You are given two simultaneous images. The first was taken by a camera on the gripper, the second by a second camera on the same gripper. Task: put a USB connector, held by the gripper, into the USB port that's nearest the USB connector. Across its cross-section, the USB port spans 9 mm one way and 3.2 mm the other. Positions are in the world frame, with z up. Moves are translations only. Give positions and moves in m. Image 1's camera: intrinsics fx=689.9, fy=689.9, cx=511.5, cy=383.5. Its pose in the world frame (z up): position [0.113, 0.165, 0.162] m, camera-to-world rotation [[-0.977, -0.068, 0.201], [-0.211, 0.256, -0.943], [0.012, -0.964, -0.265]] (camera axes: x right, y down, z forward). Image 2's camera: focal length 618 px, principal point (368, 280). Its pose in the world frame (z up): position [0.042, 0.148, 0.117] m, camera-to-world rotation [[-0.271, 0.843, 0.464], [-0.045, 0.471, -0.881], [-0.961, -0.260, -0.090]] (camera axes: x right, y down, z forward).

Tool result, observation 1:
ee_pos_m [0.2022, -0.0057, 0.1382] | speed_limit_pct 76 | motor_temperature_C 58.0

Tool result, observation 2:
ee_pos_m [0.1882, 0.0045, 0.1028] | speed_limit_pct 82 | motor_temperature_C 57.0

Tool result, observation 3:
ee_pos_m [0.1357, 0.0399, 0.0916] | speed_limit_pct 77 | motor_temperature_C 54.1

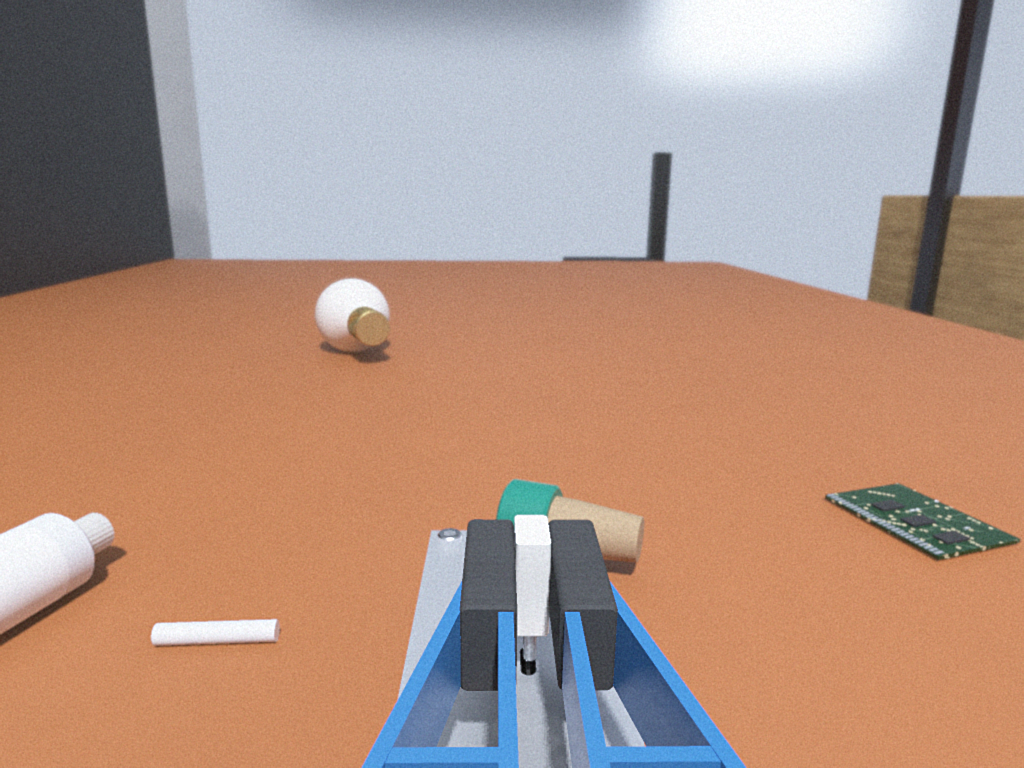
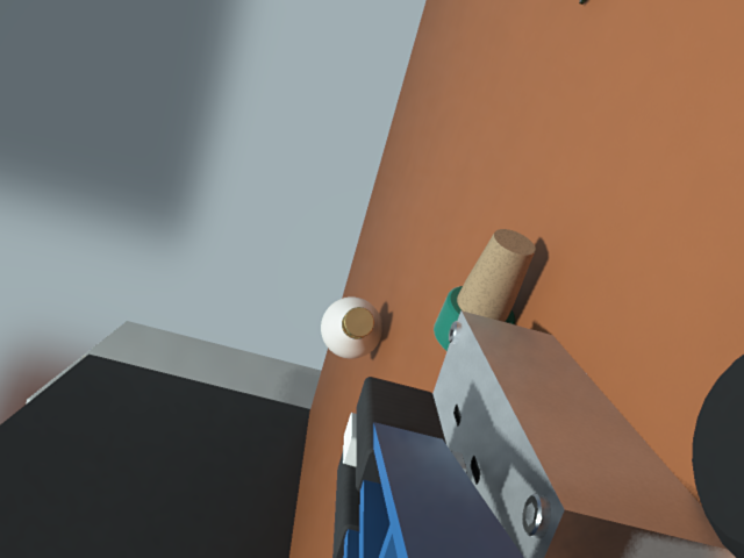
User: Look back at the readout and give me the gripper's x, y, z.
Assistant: [0.1357, 0.0399, 0.0916]
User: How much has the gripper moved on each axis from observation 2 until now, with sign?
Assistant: [-0.0525, 0.0354, -0.0112]
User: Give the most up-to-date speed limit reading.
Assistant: 77%
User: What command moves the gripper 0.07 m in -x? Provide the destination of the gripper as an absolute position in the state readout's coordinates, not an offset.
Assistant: [0.0657, 0.0399, 0.0916]
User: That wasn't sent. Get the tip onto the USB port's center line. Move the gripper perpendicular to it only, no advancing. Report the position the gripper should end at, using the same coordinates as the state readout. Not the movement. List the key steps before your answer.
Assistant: Now at [0.1357, 0.0399, 0.0916]
Move by [0.0002, 0.0000, 0.0000]
x: 0.1357 + 0.0002 = 0.1359
y: 0.0399 + 0.0000 = 0.0399
z: 0.0916 + 0.0000 = 0.0916
Final answer: [0.1359, 0.0399, 0.0916]
